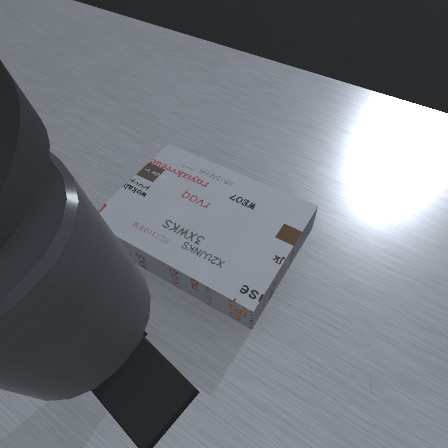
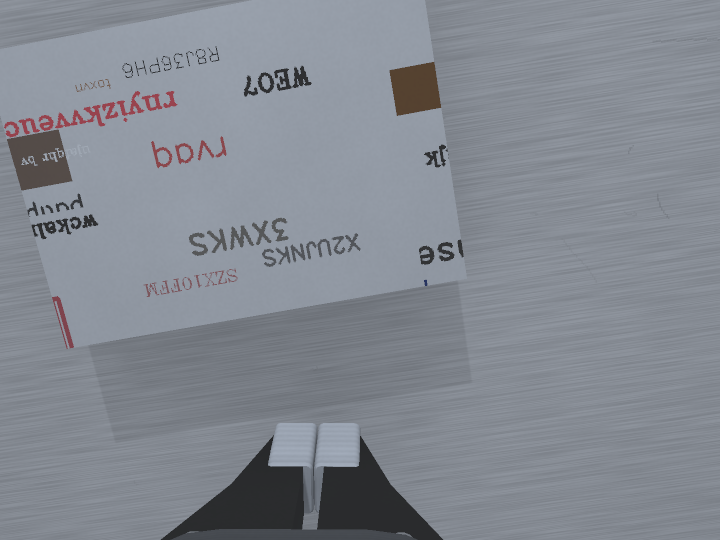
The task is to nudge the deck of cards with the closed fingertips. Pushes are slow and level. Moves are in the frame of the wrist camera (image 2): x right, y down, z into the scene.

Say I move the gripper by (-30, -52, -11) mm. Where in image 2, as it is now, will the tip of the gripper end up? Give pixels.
(185, 233)

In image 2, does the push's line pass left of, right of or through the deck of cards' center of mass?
Left of it

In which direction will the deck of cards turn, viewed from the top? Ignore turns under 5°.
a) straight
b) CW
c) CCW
b
